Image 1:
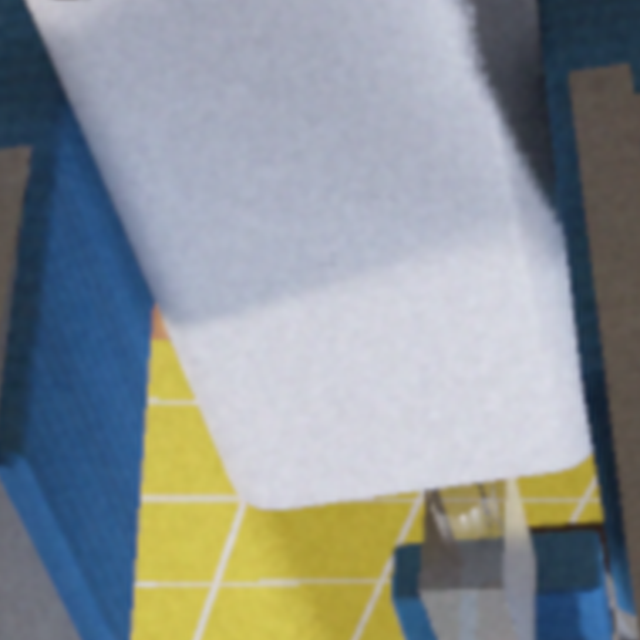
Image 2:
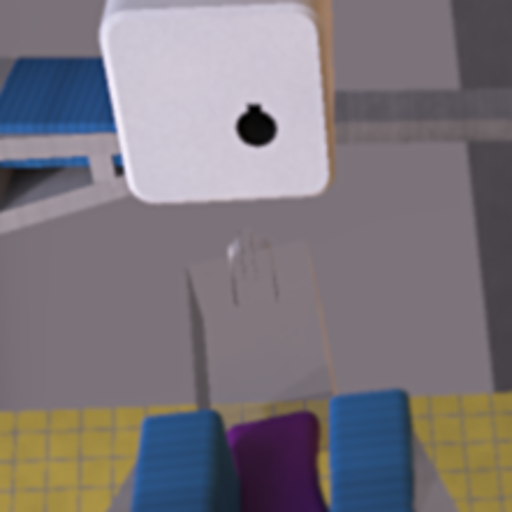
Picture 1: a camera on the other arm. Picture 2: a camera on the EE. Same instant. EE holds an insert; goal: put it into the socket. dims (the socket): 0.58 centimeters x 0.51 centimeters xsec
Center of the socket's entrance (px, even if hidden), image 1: [374, 294]
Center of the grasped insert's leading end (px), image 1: [456, 492]
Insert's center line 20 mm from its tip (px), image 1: [484, 583]
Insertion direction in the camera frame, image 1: [-0.08, -0.66, -0.75]
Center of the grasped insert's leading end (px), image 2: [250, 251]
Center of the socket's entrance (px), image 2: [256, 128]
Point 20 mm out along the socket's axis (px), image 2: [251, 217]
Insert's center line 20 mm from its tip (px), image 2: [264, 366]
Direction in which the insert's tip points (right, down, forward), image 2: [-0.17, -0.68, 0.71]
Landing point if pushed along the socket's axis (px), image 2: [258, 114]
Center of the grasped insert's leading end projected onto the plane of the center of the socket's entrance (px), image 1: [400, 286]
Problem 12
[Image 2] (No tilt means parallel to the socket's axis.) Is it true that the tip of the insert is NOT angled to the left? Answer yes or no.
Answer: no
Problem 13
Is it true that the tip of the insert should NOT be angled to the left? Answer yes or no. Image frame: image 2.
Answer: yes
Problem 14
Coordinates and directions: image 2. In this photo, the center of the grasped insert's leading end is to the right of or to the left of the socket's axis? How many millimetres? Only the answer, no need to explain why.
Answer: 0.1 mm right
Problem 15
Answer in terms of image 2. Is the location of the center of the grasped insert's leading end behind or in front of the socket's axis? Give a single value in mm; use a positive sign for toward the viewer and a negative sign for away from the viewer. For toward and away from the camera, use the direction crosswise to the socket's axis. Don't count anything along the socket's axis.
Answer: 1.9
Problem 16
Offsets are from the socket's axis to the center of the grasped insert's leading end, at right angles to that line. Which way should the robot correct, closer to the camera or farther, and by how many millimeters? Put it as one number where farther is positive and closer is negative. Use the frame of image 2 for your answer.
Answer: +1.9 mm
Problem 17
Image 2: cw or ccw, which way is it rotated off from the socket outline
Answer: ccw
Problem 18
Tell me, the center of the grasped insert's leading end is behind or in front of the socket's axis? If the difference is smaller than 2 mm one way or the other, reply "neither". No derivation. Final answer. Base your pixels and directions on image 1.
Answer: neither
